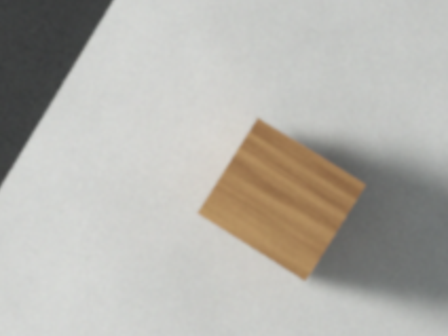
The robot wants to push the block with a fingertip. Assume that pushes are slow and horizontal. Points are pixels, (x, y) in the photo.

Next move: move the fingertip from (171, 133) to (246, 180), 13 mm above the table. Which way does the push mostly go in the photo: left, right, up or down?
right

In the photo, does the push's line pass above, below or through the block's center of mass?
Through it

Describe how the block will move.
It slides along with almost no turn.
